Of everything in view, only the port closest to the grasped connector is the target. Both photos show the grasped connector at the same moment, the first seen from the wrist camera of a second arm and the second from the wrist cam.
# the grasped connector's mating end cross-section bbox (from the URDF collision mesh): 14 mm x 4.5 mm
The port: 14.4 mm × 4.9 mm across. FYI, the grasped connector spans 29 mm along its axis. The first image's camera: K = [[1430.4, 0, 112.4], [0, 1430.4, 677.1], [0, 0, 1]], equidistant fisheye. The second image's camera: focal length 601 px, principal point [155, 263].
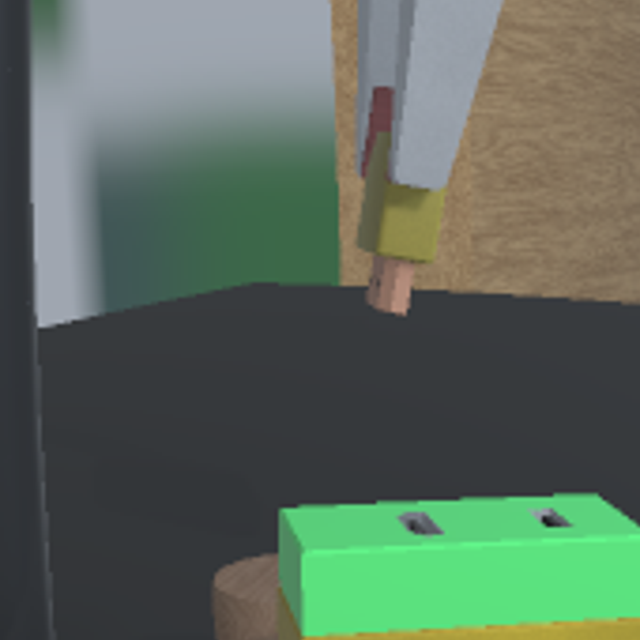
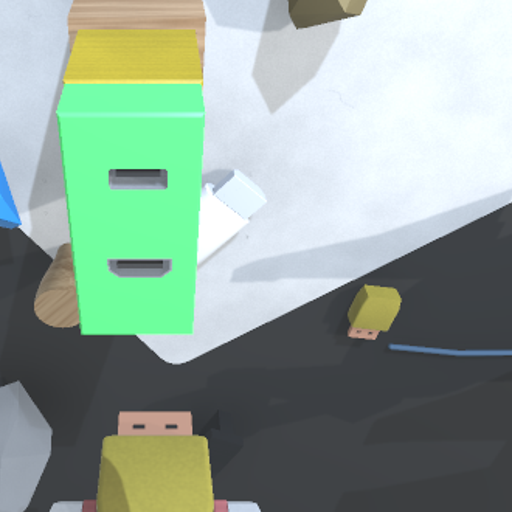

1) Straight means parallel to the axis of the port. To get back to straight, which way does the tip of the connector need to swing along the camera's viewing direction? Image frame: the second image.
Toward the camera
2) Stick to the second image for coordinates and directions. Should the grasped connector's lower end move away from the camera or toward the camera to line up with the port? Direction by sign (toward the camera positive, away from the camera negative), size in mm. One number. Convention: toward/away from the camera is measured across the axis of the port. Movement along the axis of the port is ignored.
6.7
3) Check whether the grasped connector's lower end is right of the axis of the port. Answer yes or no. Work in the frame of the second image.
yes
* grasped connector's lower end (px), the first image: [384, 308]
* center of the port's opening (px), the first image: [419, 523]
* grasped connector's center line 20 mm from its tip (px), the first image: [403, 192]
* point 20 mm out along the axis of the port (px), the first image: [419, 413]
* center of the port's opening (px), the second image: [139, 267]
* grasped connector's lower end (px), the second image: [155, 419]
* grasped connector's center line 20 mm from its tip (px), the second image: [155, 503]
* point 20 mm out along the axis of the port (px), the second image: [137, 326]
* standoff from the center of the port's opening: 39.1 mm
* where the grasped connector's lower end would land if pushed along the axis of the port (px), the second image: [155, 289]
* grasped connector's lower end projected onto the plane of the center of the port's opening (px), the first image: [386, 531]
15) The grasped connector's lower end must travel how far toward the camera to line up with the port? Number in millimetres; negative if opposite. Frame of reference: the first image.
-5.1
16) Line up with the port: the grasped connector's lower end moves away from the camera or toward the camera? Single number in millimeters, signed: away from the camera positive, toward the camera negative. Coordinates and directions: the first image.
5.1
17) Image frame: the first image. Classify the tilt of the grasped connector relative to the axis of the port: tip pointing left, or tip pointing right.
left
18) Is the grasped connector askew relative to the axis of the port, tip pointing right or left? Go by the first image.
left
